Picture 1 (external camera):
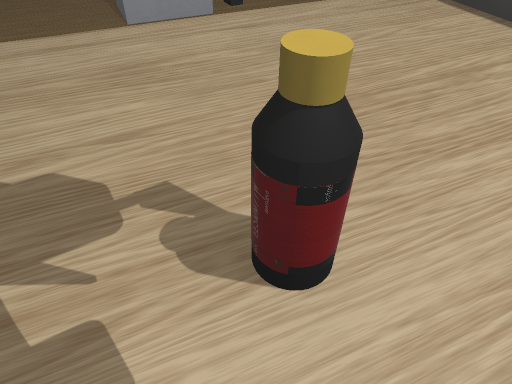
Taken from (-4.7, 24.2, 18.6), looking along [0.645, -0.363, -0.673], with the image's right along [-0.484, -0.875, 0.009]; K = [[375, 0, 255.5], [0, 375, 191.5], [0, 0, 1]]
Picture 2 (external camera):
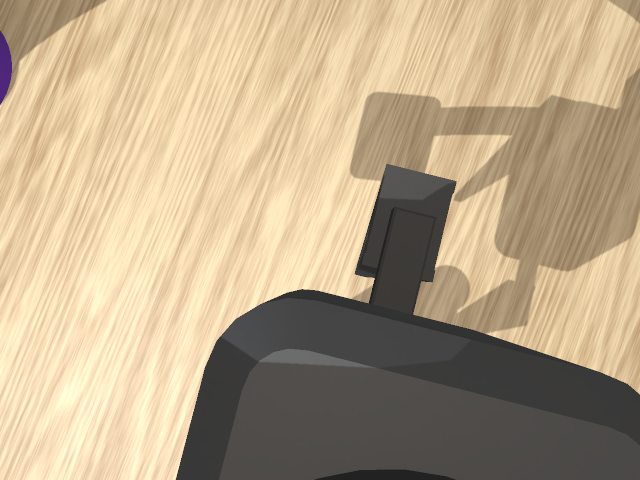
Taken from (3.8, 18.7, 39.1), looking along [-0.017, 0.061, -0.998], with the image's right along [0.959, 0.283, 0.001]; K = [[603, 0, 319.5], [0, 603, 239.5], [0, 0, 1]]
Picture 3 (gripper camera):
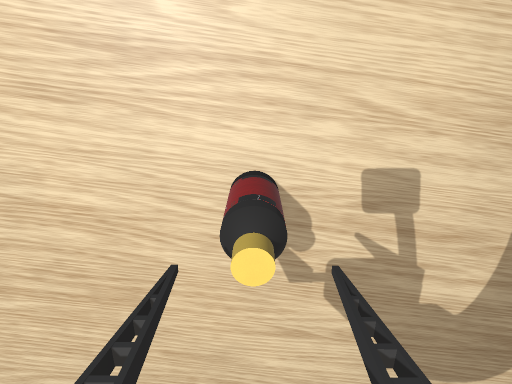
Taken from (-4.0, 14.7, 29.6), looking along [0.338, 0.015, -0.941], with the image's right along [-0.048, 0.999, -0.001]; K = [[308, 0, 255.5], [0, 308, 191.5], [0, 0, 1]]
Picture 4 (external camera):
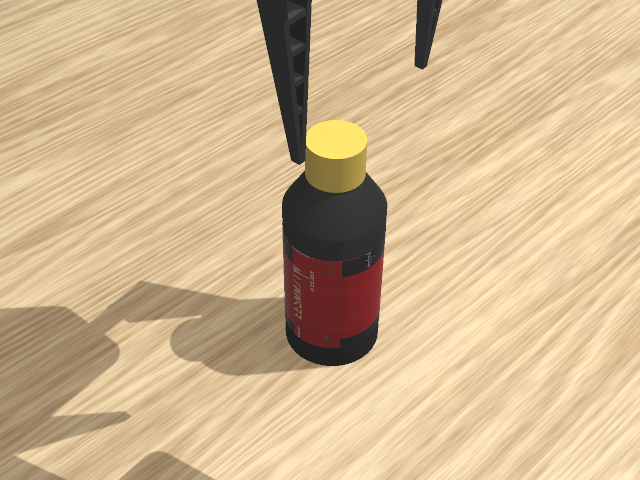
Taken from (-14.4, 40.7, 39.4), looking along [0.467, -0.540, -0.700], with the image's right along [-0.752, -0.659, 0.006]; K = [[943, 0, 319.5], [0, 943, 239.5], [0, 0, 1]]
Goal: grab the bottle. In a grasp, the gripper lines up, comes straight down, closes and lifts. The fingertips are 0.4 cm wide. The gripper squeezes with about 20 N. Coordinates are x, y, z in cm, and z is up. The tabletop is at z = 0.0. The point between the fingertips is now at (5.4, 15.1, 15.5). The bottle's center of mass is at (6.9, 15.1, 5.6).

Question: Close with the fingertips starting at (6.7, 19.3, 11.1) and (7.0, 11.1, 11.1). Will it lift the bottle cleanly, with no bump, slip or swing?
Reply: Yes.
